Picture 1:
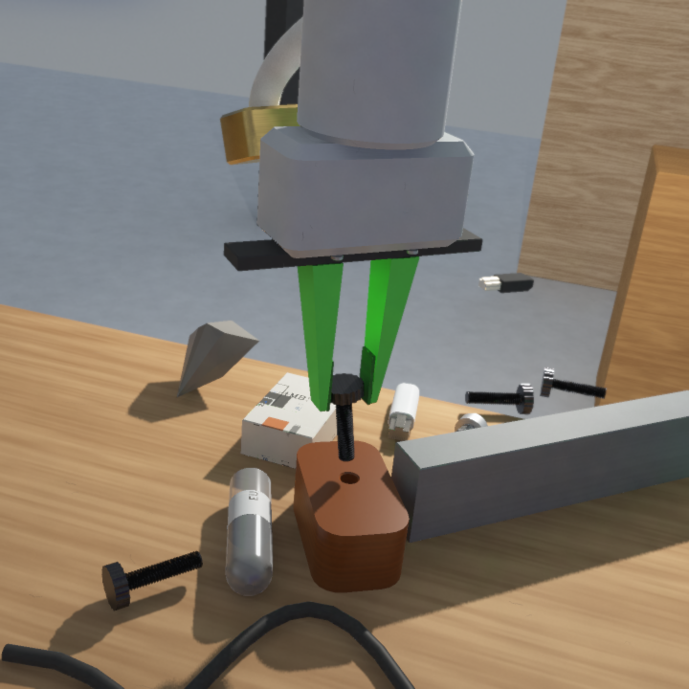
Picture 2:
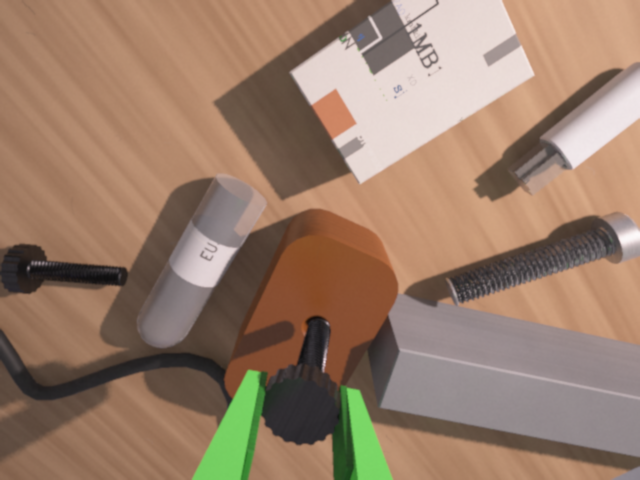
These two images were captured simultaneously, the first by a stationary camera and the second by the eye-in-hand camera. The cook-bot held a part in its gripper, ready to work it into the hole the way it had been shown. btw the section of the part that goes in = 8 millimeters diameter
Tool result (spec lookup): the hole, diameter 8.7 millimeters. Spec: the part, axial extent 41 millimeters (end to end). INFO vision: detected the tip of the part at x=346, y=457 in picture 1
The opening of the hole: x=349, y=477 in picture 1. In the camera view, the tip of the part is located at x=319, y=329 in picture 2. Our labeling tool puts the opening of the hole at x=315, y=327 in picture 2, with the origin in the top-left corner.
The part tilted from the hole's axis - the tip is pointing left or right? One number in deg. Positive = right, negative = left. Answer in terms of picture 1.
+7
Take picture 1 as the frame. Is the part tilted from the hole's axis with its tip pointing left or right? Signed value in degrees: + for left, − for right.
-7
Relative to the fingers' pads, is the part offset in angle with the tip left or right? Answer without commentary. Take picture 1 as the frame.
Right
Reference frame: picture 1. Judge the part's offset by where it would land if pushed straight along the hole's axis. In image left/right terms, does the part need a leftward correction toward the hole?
No
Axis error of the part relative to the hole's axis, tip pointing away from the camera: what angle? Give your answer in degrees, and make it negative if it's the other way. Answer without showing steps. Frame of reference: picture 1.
+2
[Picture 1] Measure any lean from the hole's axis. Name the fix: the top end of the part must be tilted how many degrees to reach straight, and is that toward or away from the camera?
2 degrees away from the camera
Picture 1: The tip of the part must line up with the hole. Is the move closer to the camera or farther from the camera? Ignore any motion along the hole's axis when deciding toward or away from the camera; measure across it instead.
Closer
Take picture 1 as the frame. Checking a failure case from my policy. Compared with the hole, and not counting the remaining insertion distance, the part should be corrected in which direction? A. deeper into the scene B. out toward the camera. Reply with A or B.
B
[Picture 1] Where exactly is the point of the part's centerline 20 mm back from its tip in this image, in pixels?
x=344, y=421
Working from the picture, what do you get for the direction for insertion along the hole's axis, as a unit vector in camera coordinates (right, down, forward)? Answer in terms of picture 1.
[-0.08, 0.90, 0.43]
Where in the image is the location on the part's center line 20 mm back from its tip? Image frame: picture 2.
x=310, y=363
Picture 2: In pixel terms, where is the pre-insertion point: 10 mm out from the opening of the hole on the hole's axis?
x=315, y=344
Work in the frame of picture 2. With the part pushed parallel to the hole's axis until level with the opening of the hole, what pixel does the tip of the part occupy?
x=319, y=316
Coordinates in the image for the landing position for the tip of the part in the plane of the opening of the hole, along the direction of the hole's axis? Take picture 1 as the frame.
x=345, y=472
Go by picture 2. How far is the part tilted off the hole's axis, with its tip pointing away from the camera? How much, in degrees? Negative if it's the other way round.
+3
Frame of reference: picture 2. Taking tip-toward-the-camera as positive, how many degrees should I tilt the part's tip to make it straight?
3 degrees
